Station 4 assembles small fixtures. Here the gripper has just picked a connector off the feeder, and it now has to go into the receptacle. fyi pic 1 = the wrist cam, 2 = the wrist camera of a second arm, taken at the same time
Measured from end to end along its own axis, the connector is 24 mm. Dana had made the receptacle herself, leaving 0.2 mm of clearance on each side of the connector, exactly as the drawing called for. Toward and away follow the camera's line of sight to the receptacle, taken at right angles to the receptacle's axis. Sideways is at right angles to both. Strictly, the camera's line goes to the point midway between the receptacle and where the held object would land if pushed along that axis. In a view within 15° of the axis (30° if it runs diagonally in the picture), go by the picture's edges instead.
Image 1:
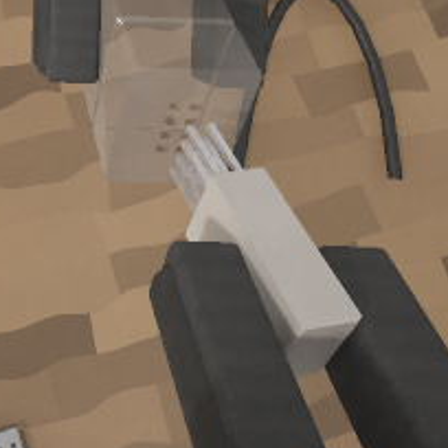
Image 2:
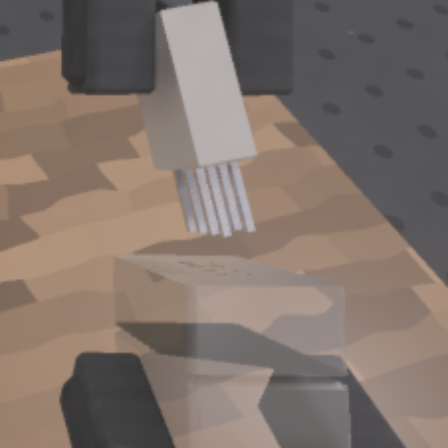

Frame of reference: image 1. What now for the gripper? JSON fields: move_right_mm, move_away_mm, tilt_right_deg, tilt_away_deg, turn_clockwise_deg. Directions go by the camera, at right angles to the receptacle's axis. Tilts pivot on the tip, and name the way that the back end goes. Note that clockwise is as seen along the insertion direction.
{"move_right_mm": -0.6, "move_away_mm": 1.4, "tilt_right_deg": -9, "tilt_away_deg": -7, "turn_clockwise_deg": 0}
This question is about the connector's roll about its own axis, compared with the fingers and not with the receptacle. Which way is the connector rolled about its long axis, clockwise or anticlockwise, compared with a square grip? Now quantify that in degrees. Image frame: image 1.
0 deg
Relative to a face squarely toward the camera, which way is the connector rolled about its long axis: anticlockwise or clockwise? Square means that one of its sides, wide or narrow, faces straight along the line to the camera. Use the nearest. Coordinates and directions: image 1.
Clockwise
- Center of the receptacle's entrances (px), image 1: (178,129)
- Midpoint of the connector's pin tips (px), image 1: (191,147)
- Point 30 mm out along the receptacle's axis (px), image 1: (267,374)
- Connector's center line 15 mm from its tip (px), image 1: (258,262)
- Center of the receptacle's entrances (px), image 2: (213,268)
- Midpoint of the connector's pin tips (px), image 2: (219,231)
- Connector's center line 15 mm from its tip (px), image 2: (185,97)
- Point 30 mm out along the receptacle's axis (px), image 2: (204,2)
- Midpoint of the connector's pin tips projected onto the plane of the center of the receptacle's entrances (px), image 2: (220,270)
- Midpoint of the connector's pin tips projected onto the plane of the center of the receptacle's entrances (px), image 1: (181,121)
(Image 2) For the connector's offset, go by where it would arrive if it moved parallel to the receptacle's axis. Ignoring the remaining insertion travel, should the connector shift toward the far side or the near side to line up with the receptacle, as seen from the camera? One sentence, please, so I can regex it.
It should shift toward the far side.
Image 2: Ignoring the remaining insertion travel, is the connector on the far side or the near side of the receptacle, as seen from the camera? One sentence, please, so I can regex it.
It is on the near side.
